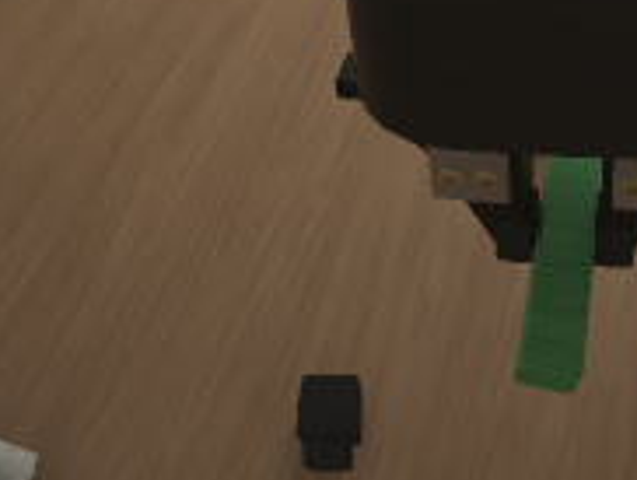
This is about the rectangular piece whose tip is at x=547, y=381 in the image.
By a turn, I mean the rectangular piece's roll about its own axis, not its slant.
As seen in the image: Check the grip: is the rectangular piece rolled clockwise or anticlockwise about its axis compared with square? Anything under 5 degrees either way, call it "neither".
clockwise

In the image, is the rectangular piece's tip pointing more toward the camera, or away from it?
toward
